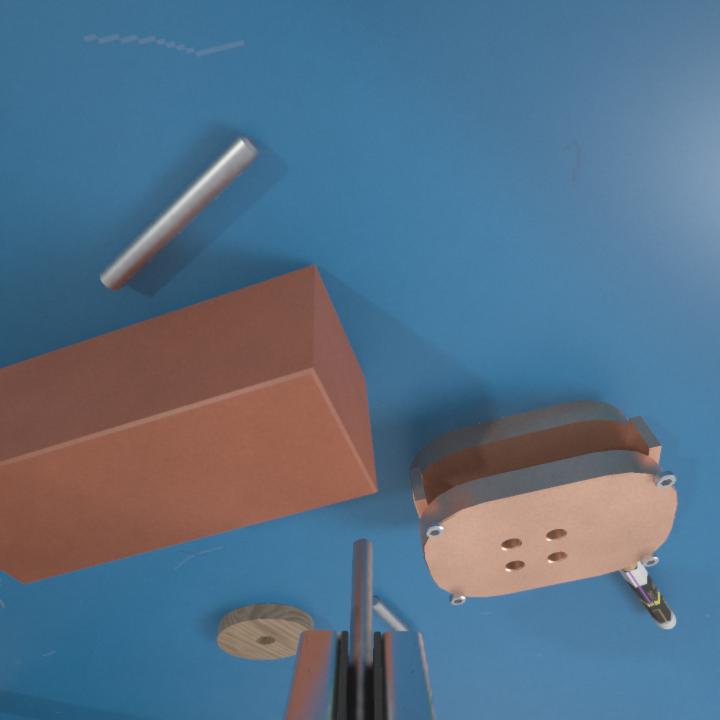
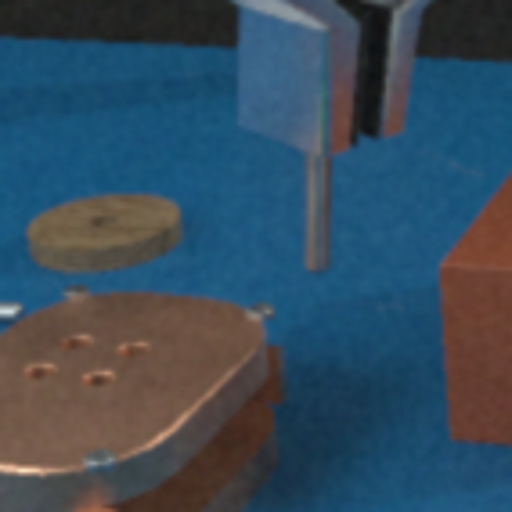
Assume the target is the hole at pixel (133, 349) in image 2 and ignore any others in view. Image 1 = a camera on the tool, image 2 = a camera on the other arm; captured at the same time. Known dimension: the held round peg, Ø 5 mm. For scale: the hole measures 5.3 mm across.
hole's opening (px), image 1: [511, 544]
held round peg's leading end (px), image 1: [362, 542]
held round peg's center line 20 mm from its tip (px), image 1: [361, 621]
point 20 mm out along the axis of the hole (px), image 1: [535, 619]
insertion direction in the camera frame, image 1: [-0.08, -0.62, 0.78]
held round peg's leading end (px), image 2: [317, 269]
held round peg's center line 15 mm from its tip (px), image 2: [317, 195]
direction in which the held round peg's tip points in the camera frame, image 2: [-0.02, 0.95, 0.32]
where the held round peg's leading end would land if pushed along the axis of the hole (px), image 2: [318, 278]
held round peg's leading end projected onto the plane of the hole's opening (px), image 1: [362, 535]
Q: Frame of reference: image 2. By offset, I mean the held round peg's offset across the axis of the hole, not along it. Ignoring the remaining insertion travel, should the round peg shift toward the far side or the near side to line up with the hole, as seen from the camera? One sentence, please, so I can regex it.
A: It should shift toward the near side.
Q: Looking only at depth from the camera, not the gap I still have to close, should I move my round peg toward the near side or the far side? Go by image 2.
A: Toward the near side.
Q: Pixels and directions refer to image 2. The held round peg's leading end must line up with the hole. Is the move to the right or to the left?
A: left
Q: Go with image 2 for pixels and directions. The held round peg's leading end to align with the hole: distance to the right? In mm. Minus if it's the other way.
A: -35.9
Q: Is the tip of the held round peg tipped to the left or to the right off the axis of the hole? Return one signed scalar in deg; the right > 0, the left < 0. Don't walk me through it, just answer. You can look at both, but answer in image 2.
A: -5
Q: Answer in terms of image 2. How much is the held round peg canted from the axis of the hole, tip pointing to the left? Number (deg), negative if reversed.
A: 5
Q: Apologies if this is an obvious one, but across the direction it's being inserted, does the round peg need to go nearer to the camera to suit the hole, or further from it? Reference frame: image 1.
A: further
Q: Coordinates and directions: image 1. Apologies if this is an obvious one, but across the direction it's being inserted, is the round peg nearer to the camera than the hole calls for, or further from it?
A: nearer
